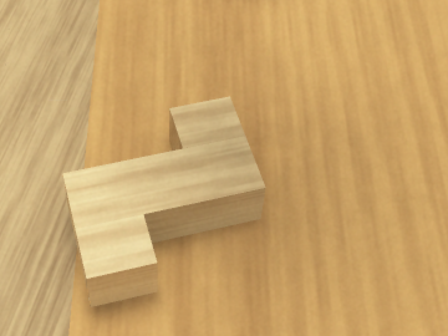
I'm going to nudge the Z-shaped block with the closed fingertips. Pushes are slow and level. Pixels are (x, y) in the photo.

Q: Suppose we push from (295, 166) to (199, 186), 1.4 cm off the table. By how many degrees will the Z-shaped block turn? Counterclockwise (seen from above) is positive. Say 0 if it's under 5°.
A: 0
